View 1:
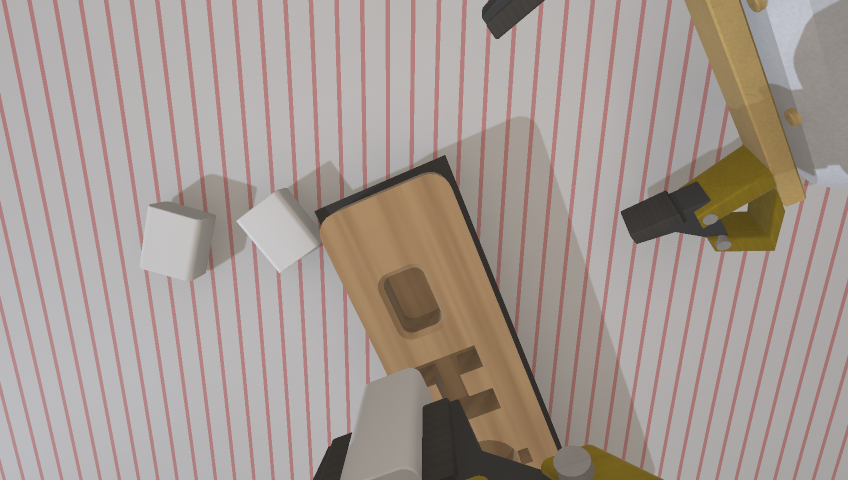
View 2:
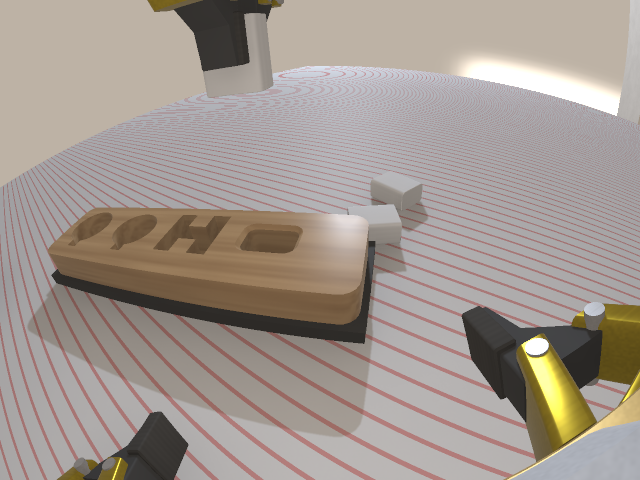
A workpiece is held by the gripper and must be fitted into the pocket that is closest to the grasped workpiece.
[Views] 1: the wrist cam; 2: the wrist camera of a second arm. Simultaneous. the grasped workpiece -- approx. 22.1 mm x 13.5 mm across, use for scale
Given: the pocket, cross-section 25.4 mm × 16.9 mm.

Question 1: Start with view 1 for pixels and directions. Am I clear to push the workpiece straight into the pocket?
Yes. It's lined up and straight, so slide it straight in.
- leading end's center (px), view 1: [408, 415]
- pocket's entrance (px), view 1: [412, 302]
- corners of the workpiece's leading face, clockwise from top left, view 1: [359, 385], [416, 363], [454, 445], [400, 464]
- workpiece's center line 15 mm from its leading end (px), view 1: [404, 470]
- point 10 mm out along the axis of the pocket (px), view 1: [411, 313]
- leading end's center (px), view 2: [240, 91]
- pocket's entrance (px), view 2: [268, 237]
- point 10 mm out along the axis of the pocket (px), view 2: [265, 218]
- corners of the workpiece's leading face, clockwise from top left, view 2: [205, 98], [222, 90], [275, 85], [262, 92]
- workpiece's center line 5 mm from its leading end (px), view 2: [238, 77]
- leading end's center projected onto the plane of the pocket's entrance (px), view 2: [266, 238]
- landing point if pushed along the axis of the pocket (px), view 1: [415, 303]
